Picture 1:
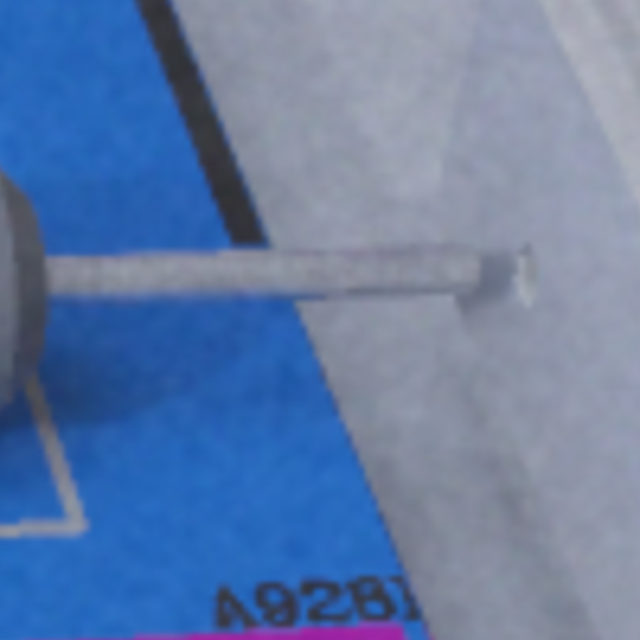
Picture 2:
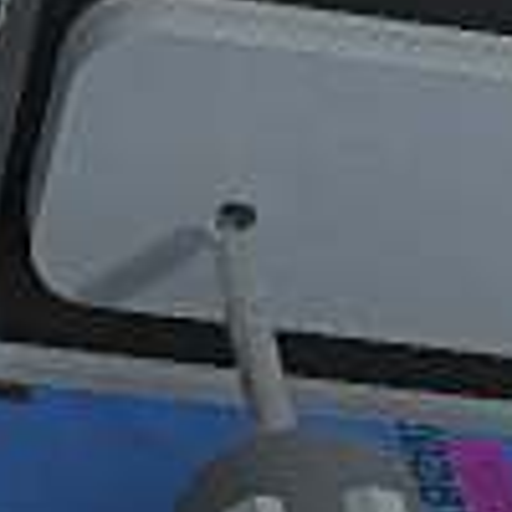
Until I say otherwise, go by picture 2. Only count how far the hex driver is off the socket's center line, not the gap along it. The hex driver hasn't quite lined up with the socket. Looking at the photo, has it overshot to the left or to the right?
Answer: It has overshot to the left.
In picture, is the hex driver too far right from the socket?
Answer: No
